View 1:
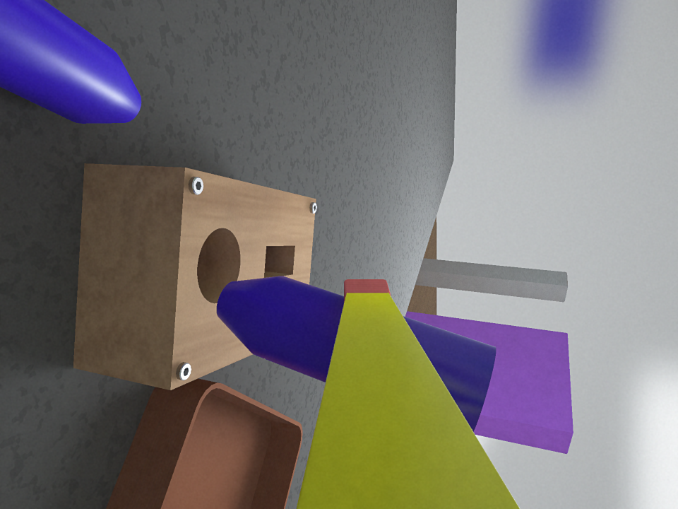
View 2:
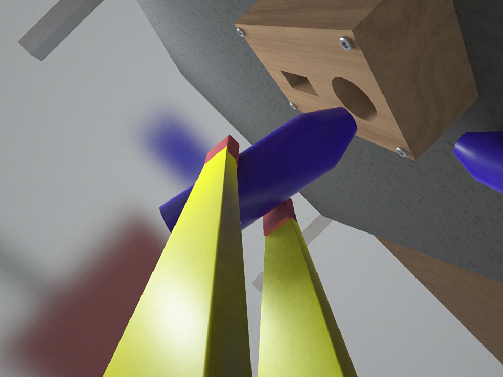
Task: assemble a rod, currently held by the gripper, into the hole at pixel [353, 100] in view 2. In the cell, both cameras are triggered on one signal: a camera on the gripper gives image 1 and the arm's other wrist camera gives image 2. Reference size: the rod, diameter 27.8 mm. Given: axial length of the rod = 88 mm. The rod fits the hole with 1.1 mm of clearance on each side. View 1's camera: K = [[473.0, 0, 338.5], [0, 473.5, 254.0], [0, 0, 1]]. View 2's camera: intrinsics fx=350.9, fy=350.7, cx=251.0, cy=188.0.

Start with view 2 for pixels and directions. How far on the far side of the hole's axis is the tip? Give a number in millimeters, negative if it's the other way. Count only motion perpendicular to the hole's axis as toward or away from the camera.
-21
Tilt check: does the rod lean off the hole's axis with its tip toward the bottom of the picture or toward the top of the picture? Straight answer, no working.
Down
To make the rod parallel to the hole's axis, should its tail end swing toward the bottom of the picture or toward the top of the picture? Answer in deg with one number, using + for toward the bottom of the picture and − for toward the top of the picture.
11
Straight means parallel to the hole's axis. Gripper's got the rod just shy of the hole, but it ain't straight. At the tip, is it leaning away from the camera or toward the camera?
Away
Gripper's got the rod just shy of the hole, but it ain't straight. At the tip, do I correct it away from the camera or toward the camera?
Toward
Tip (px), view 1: [227, 299]
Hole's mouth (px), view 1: [220, 265]
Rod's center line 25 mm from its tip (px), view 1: [292, 323]
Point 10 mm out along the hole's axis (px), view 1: [242, 268]
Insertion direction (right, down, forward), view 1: [-0.94, -0.09, 0.33]
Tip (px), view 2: [347, 120]
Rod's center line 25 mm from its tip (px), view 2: [300, 151]
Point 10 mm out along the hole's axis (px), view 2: [339, 114]
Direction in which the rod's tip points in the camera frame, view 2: [0.83, -0.56, 0.07]
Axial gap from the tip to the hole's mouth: 17 mm
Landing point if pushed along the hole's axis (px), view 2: [374, 93]
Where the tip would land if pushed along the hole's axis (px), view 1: [187, 294]
